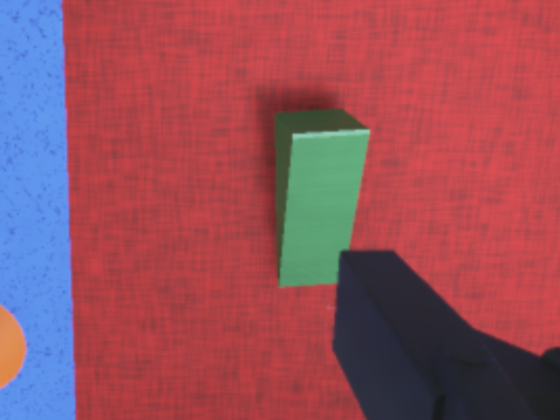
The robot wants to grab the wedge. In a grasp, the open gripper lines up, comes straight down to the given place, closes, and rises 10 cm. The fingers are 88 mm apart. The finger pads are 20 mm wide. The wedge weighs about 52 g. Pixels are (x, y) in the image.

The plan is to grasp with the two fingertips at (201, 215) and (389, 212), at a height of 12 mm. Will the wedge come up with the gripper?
Yes
